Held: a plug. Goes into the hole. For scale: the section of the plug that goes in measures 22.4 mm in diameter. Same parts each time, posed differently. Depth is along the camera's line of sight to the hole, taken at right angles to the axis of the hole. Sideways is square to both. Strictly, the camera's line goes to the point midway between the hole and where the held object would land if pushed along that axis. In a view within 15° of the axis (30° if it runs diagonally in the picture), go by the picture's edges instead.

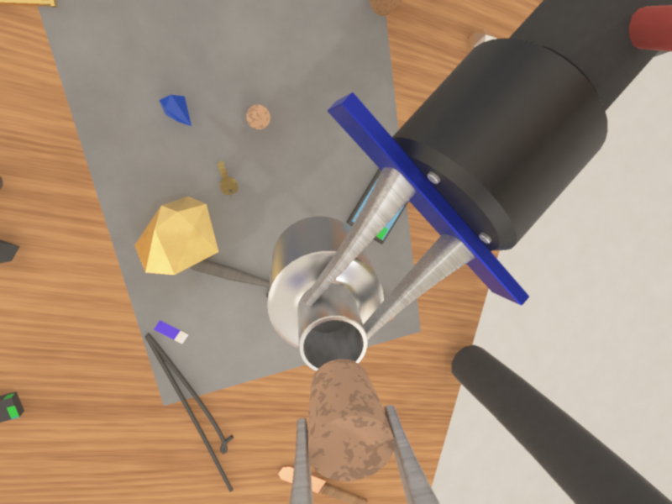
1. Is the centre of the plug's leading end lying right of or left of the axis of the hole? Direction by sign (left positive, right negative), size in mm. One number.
0

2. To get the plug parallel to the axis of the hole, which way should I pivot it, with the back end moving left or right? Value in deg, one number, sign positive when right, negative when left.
0

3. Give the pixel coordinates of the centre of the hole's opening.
(333, 346)

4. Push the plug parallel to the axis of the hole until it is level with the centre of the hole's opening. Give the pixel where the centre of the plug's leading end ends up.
(333, 346)

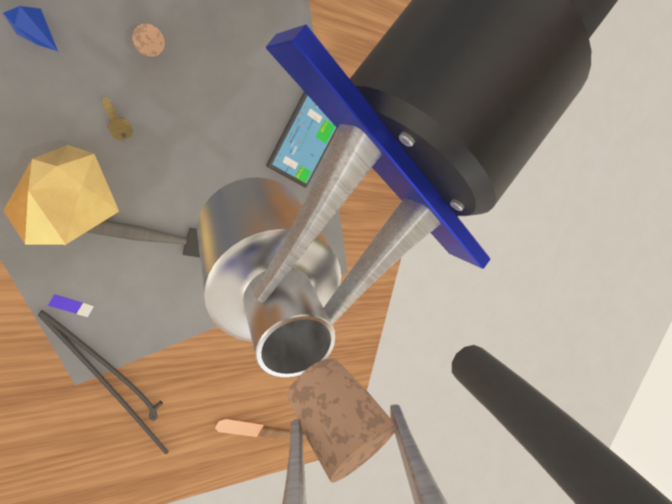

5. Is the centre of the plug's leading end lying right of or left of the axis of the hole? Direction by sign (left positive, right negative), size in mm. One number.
-1

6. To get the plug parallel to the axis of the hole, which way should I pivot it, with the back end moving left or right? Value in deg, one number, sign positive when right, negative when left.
-14

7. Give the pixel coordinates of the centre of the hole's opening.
(297, 347)

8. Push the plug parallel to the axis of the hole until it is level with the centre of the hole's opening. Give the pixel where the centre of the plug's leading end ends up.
(307, 362)

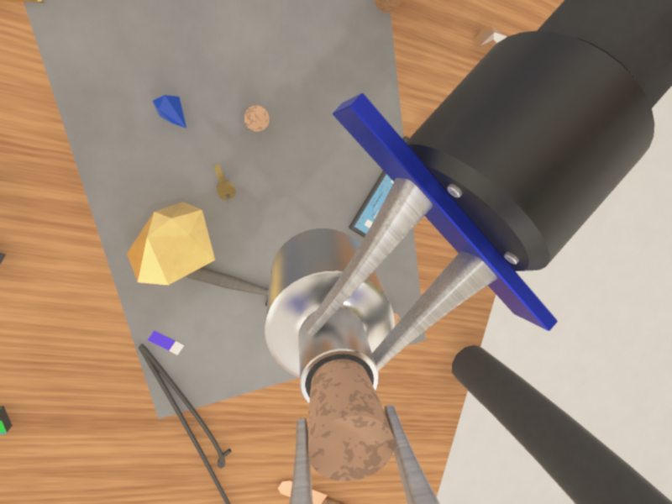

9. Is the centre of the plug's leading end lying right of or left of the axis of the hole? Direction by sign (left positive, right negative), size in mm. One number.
0

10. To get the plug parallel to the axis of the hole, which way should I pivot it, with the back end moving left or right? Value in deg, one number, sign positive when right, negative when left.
0

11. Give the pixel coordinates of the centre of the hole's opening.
(339, 382)

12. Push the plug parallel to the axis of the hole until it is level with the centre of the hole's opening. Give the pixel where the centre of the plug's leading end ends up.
(340, 382)

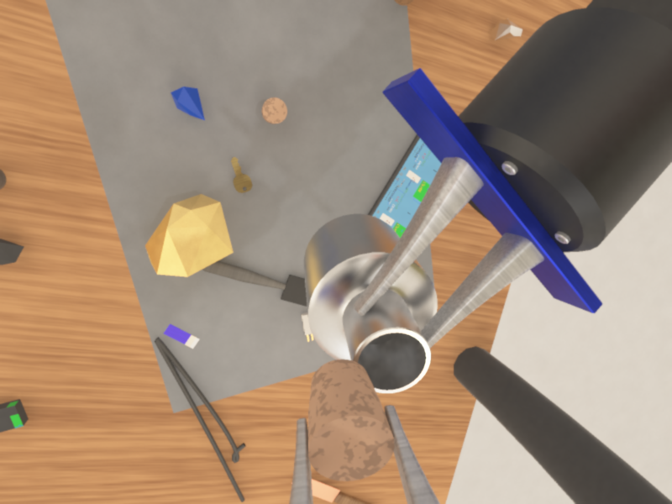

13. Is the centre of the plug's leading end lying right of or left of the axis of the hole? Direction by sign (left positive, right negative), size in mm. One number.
19

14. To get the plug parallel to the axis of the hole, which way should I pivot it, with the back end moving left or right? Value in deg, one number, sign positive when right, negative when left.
0

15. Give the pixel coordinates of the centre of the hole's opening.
(392, 362)

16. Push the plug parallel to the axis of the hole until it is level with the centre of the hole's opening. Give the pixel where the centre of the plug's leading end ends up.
(340, 382)

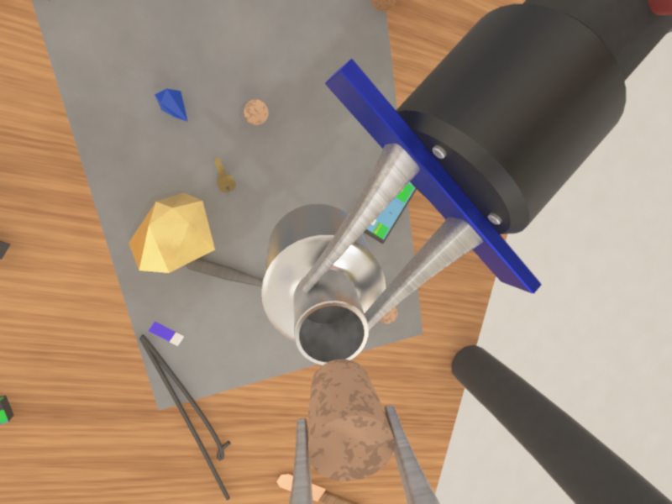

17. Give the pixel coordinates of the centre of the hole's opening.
(332, 335)

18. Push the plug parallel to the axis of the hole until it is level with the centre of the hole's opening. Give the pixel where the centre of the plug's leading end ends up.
(336, 360)

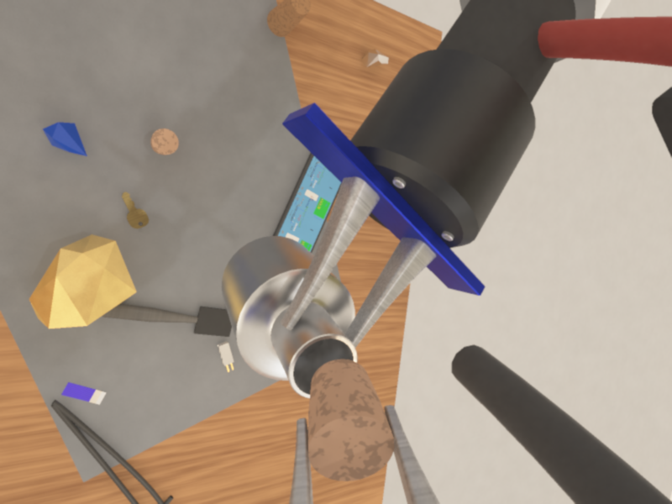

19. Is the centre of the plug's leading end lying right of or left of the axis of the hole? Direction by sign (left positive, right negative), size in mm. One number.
-2

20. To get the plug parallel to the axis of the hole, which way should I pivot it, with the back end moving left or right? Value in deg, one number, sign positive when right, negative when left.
15

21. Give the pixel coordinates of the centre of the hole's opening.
(324, 367)

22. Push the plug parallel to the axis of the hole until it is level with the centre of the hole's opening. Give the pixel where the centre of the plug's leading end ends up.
(327, 363)

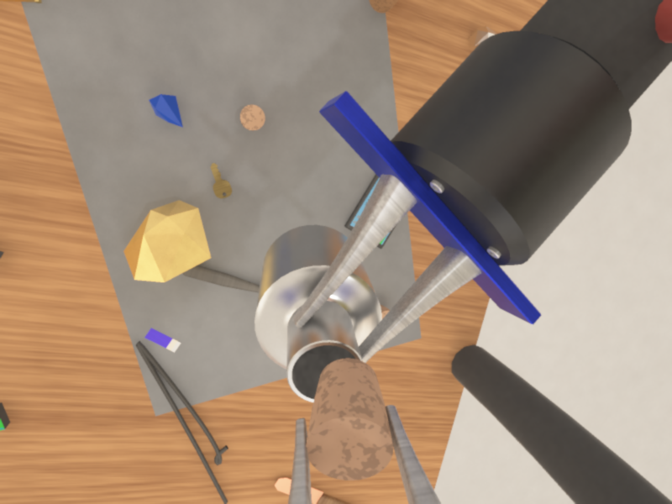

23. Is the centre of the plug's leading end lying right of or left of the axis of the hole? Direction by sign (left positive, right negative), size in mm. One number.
-7

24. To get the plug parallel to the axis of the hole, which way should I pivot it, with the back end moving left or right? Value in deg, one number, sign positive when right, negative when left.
7

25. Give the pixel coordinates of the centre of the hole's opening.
(325, 373)

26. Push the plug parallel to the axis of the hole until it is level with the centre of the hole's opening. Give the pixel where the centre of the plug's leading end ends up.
(346, 372)

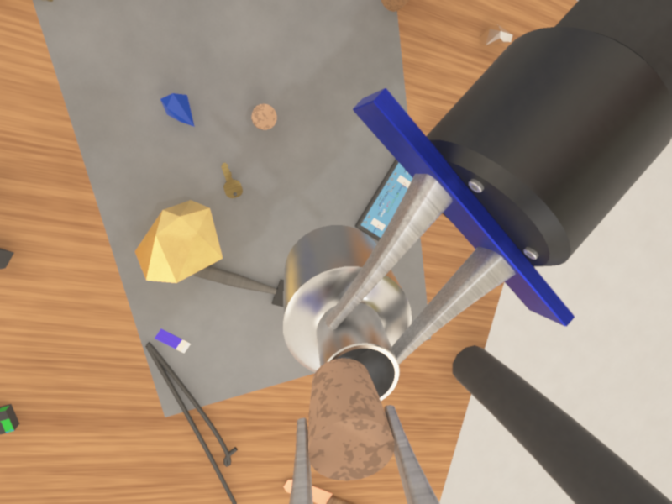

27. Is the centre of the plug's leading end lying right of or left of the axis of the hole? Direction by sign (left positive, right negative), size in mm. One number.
7

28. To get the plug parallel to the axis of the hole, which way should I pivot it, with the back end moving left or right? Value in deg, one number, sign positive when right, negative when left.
1

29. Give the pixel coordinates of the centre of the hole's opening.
(361, 377)

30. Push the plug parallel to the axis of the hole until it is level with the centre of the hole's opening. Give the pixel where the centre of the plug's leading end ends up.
(340, 380)
